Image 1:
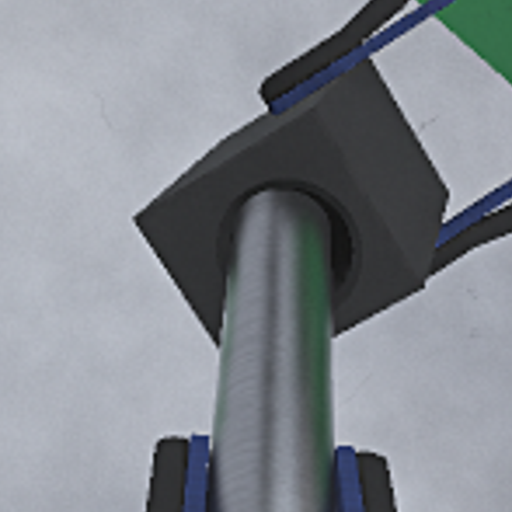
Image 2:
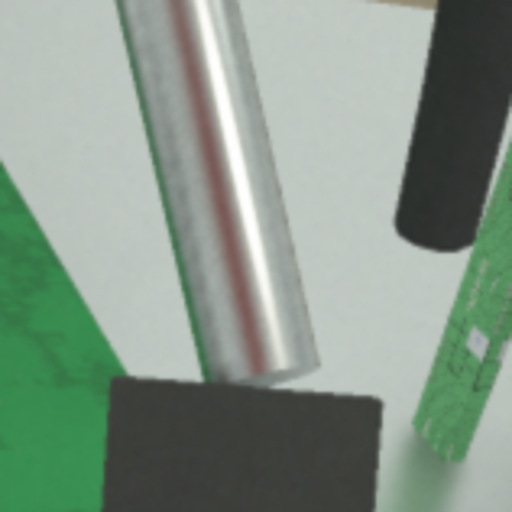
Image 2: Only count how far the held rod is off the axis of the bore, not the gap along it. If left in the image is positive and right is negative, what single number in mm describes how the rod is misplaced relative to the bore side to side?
-3.5 mm
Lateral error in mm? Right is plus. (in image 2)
3.5 mm
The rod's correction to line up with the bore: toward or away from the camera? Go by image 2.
Away
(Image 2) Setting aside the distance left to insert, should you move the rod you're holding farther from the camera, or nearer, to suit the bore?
Farther
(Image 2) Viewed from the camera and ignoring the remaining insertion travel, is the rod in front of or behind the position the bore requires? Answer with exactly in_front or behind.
in_front
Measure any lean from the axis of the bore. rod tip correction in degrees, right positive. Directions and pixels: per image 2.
-17
